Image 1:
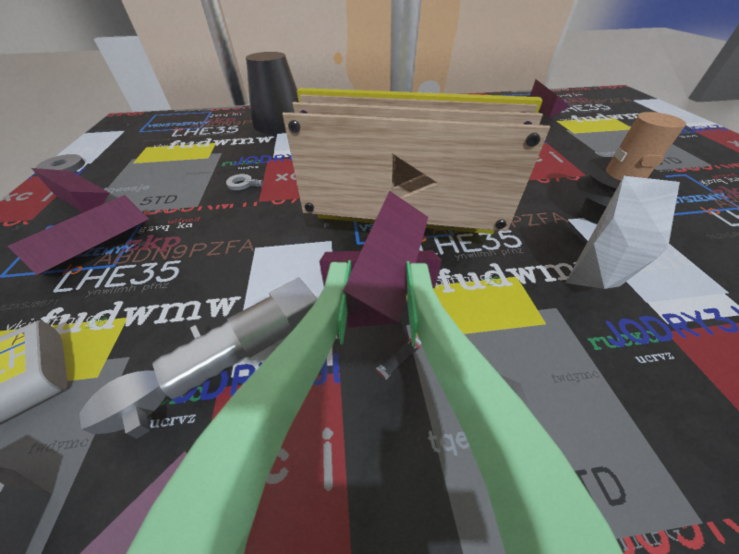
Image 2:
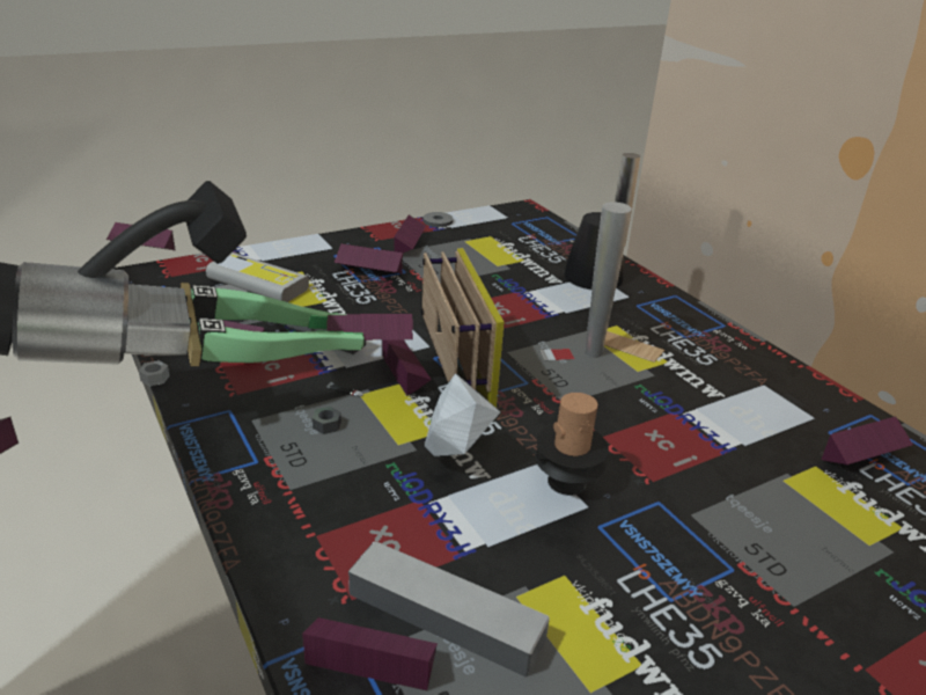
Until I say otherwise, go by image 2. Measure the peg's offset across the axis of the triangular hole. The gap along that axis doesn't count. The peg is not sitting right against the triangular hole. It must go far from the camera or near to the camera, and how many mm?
Near to the camera, by 3.5 mm.
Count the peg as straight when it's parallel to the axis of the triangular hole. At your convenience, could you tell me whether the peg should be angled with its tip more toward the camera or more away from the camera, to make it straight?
Away
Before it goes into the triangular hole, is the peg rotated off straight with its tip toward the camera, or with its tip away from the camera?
It's rotated with its tip toward the camera.
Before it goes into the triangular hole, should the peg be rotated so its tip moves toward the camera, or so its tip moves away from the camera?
It should be rotated so its tip moves away from the camera.
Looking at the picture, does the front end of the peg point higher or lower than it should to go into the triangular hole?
lower
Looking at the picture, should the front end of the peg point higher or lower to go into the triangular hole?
higher
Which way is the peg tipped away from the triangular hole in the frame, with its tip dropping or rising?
dropping
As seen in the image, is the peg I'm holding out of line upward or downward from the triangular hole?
downward
